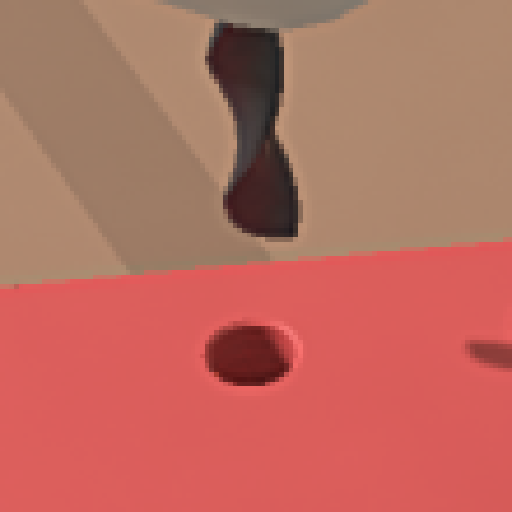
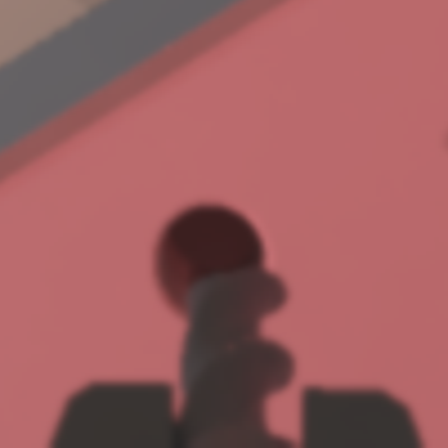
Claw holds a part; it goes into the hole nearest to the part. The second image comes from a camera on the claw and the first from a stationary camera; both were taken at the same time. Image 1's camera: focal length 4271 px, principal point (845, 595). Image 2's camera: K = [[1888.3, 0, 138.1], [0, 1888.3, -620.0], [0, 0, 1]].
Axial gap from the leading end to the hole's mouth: 15 mm
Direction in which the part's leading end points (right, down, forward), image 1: [-0.02, 0.67, 0.74]
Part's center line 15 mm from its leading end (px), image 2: (237, 360)
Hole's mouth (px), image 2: (212, 263)
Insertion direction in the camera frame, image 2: [0.05, 0.23, 0.97]
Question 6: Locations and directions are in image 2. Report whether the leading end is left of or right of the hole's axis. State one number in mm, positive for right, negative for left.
2
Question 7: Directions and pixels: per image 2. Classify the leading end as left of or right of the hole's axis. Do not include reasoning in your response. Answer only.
Right
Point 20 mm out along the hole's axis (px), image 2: (207, 336)
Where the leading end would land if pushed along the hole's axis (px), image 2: (237, 245)
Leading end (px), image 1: (263, 225)
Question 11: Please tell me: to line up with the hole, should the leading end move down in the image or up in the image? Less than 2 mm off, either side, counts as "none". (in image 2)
none
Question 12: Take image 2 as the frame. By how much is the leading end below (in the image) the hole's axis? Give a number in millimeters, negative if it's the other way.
-1
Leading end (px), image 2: (237, 296)
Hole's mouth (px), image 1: (252, 352)
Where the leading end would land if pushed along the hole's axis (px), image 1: (277, 349)
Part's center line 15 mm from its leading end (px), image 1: (249, 96)
